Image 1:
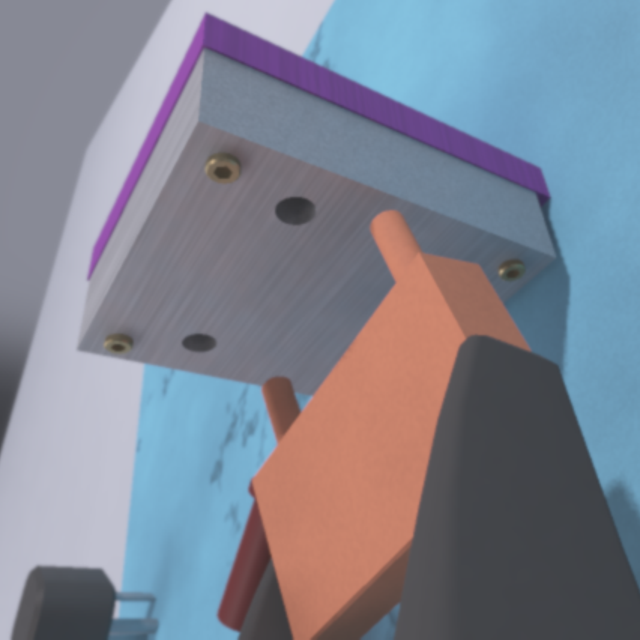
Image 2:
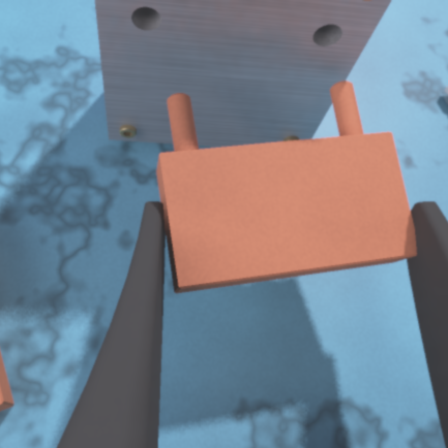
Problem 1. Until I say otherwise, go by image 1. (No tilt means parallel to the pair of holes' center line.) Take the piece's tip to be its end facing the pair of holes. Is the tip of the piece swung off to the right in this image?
No.
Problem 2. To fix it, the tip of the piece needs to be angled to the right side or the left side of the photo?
It needs to be angled to the right side.
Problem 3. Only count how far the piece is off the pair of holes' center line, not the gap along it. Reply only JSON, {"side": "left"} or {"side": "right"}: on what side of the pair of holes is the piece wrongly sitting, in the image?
{"side": "right"}
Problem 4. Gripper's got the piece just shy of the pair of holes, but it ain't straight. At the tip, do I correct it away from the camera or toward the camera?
Toward
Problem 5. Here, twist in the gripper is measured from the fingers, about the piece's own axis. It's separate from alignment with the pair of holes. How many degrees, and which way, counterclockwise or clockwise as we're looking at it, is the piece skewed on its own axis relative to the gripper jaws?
8 degrees clockwise
